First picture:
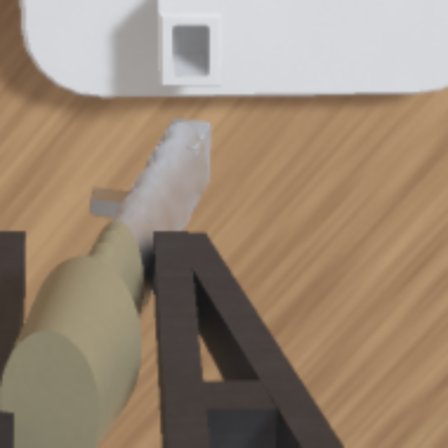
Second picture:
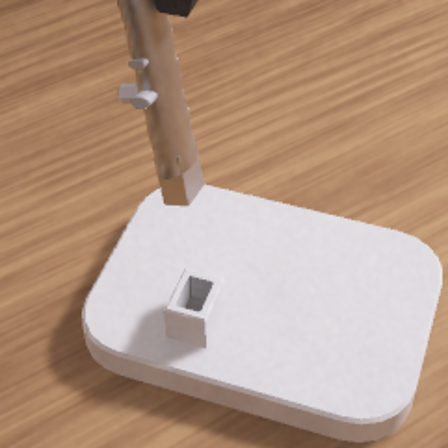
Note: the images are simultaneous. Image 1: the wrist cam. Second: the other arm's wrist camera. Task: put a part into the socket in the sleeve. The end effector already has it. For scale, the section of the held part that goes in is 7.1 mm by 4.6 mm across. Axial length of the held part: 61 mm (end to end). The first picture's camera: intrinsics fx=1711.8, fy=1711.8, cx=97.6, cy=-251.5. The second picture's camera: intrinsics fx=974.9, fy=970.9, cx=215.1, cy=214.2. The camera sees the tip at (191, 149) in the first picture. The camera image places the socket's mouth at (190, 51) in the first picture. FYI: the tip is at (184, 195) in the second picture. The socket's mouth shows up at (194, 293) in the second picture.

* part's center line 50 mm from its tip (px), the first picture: (83, 346)
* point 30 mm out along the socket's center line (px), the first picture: (205, 180)
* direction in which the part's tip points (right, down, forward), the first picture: [0.24, -0.11, 0.96]
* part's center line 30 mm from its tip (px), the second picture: (146, 22)
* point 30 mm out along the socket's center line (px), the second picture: (189, 175)
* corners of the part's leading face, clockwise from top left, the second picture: (180, 183), (205, 184), (189, 207), (163, 205)
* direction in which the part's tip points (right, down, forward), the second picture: [0.17, 0.84, 0.51]
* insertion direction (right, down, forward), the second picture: [0.01, 0.69, 0.73]
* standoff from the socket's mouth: 24.5 mm
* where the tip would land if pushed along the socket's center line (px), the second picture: (189, 289)
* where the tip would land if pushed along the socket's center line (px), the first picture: (180, 47)
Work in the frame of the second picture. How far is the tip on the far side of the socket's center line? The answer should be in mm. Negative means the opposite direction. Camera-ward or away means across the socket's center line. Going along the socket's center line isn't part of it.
1.0
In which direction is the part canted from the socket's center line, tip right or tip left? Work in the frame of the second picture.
right
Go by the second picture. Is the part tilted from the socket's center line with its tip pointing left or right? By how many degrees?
right, 9°
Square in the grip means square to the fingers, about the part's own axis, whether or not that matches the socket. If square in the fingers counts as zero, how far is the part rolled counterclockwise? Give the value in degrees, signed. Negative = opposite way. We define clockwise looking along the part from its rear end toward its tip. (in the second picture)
-1
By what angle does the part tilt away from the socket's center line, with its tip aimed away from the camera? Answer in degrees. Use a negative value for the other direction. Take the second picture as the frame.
-16
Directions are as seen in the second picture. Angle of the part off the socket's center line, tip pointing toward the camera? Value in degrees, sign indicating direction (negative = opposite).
16
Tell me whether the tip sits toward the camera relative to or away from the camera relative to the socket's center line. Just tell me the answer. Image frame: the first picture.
toward
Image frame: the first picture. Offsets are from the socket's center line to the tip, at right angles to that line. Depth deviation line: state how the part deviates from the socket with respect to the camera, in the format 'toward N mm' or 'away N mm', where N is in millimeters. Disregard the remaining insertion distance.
toward 0.7 mm
